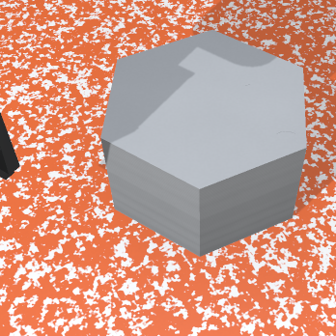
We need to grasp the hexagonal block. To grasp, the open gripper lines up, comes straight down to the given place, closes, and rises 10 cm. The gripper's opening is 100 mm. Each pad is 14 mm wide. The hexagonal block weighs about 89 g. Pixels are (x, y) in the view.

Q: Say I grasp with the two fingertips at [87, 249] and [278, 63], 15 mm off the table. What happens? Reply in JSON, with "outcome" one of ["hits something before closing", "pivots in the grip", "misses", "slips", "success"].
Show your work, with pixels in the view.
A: Way in: clear.
The fingers overlap it by 18 mm from their tips.
Width at the pads: 58 mm
Once gripped, the pads press on it head-on.
Weight: about 89 g
Center of mass: [206, 140], 2 mm horizontally from the middle of where it's gripped
The pads can hold that.
Answer: {"outcome": "success"}
